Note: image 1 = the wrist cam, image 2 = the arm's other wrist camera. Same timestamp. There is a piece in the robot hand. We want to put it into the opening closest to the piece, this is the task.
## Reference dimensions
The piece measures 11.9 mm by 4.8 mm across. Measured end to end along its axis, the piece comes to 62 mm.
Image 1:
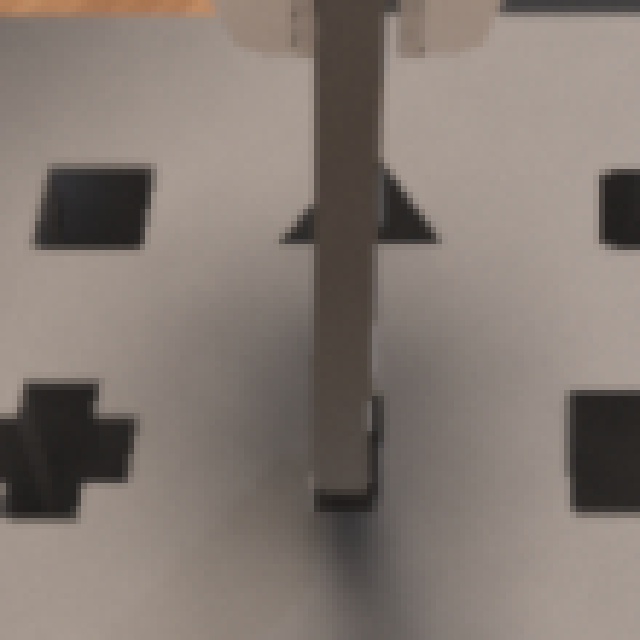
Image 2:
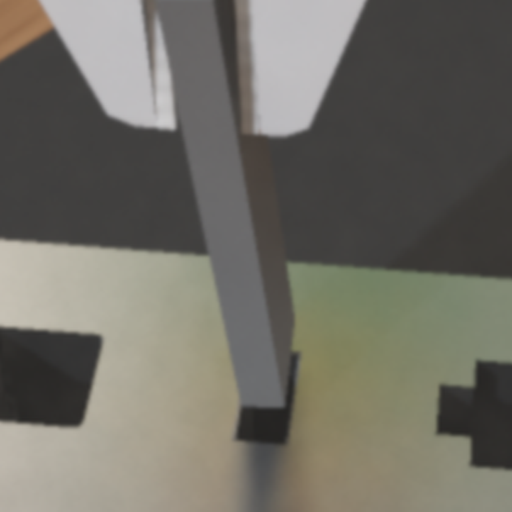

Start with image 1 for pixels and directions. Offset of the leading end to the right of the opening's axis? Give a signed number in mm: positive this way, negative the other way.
0

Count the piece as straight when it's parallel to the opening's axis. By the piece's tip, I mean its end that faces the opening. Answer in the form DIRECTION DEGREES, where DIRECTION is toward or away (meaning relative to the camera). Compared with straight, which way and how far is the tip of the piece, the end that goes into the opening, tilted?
toward 5

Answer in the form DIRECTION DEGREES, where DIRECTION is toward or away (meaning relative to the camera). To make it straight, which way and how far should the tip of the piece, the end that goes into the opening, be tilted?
away 5

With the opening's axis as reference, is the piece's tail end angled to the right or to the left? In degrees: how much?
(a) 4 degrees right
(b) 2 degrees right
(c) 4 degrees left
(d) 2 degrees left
a

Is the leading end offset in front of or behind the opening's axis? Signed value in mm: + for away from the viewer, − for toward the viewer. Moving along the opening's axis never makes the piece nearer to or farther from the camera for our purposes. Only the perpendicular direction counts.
-2

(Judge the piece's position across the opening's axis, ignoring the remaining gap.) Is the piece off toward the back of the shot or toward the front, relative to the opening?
Toward the front
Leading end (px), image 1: [343, 438]
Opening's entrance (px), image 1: [347, 449]
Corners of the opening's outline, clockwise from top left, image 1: [319, 392], [381, 392], [375, 509], [310, 509]
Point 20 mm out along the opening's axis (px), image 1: [334, 309]
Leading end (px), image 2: [268, 361]
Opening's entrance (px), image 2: [267, 394]
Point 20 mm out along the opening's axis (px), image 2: [262, 278]
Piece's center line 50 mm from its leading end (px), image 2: [212, 52]
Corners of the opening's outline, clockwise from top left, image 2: [249, 349], [298, 353], [285, 443], [234, 438]
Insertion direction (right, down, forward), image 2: [0.00, 0.68, 0.73]
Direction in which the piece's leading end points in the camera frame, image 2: [0.07, 0.61, 0.79]
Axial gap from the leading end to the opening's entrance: 4 mm
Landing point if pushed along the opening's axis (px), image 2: [269, 383]
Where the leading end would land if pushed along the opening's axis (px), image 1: [345, 464]
